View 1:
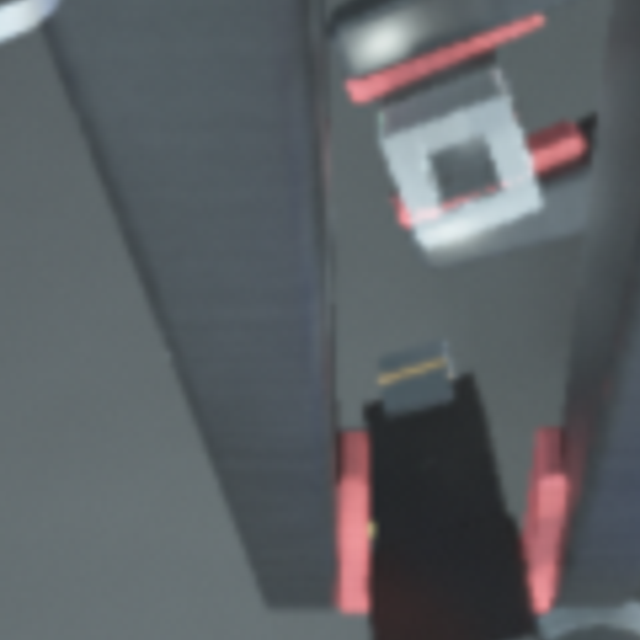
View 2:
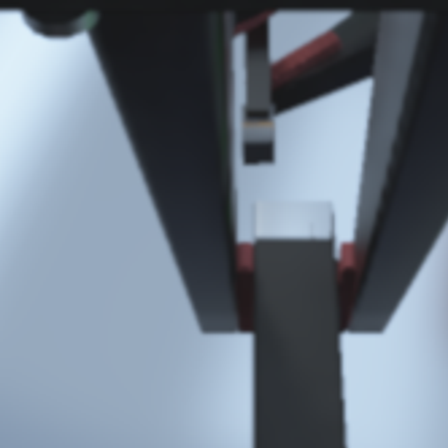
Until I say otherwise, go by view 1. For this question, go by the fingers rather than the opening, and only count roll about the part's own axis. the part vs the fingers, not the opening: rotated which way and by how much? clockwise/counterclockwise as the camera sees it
counterclockwise, 17.2°
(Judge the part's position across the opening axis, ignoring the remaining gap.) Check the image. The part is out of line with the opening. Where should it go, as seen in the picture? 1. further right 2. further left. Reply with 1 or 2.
1
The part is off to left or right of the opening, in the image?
Left
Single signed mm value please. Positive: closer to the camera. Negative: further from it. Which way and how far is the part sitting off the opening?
-5.7
